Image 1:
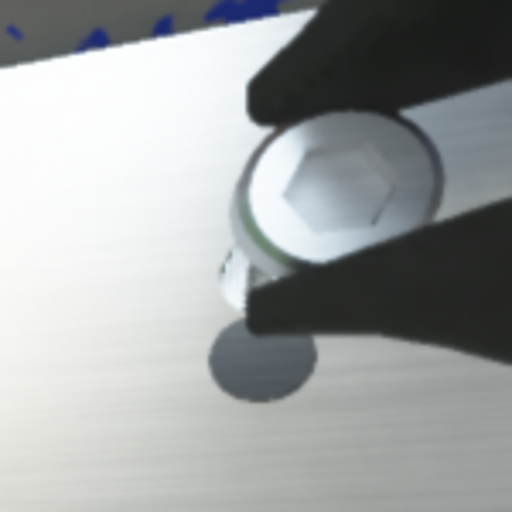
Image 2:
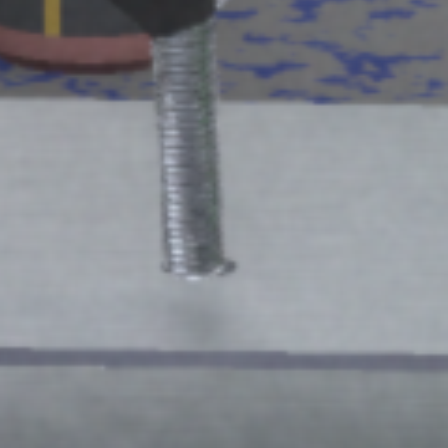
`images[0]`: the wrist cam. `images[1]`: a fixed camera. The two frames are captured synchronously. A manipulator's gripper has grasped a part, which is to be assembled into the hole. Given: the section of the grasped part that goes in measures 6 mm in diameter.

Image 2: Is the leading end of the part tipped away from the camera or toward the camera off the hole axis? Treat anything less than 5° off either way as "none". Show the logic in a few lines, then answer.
If it were straight, the part would be seen about 73° from end-on
It's seen about 57° from end-on
Its tail end leans 73 - 57 = 16° toward the camera, so its leading end points away from the camera
Answer: away
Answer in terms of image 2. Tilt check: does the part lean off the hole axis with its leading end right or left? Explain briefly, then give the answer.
Leading end at (194, 264)
20 mm back along its center line: (185, 83)
If it were straight, that would be at (193, 59)
The difference has a component of 8.2 px left
At about 10.83 px/mm, that's 8.2 / 10.83 = 0.8 mm
Its tail end leans asin(0.8 / 20) = 2° that way, so its leading end points right
Answer: right
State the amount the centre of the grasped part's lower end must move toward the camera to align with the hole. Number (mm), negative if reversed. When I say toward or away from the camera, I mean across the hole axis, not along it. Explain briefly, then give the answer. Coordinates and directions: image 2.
Image 2: leading end at (194, 264), hole at (198, 266)
Image 1: leading end at (262, 277), hole at (261, 358)
Let g be the gap along the axis, d the offset away from image 2's camera, and s the offset to the right in image 2
s ≈ -0.4 mm
In image 2 it looks 0.2 mm out along the axis: 0.96 g + 0.3 d = 0.2
In image 1 it looks -5.8 mm out along the axis: 0.22 g + 0.93 d - 0.31 s = -5.8
Solving: g = 2.4 mm, d = -6.9 mm
Answer: -6.9
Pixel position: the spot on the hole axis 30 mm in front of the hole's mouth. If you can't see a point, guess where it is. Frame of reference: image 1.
(313, 456)
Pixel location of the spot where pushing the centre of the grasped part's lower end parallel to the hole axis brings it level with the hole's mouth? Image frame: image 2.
(194, 287)
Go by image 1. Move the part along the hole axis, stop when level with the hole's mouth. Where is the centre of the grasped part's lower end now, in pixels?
(259, 273)
